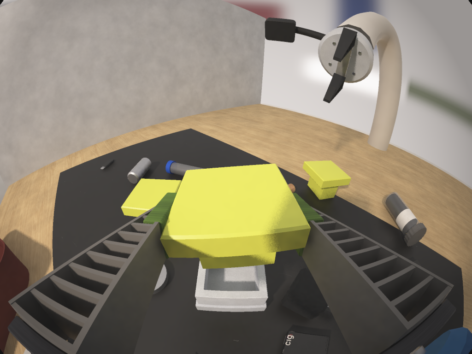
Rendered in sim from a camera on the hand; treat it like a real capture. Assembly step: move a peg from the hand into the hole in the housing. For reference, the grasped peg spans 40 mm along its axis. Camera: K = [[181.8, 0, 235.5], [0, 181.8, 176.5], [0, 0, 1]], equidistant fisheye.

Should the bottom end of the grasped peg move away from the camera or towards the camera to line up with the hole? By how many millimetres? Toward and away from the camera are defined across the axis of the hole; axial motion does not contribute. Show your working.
Lower end at (237, 248), hole at (231, 273)
Gap along the axis ≈ 34.6 mm
Pushed straight in, it lands at (235, 274)
Its miss has a component of 1.0 px towards the camera
Scale that way ≈ 1.17 px/mm
Offset = 1.0 / 1.17 = 0.9 mm
So: 0.9 mm away
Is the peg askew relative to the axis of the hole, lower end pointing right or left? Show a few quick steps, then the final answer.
Lower end at (237, 248)
30 mm back along its center line: (233, 208)
If it were straight, that would be at (240, 211)
The difference has a component of 6.4 px left
At about 2.12 px/mm, that's 6.4 / 2.12 = 3.0 mm
Its top leans asin(3.0 / 30) = 6° that way, so its lower end points right
So: right
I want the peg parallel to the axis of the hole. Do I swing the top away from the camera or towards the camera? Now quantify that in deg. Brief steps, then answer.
Lower end at (237, 248)
30 mm back along its center line: (233, 208)
If it were straight, that would be at (240, 211)
The difference has a component of 2.5 px away from the camera
At about 1.43 px/mm, that's 2.5 / 1.43 = 1.7 mm
Its top leans asin(1.7 / 30) = 3° that way, so its lower end points towards the camera
So: 3 degrees towards
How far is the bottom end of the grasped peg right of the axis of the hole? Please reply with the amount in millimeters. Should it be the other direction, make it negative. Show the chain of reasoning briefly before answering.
Lower end at (237, 248), hole at (231, 273)
Gap along the axis ≈ 34.6 mm
Pushed straight in, it lands at (235, 274)
Its miss has a component of 3.4 px right
Scale that way ≈ 1.38 px/mm
Offset = 3.4 / 1.38 = 2.5 mm
So: 2.5
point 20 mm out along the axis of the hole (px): (232, 259)
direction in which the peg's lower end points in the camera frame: [0.06, 0.88, 0.48]
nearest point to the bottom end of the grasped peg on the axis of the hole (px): (233, 247)
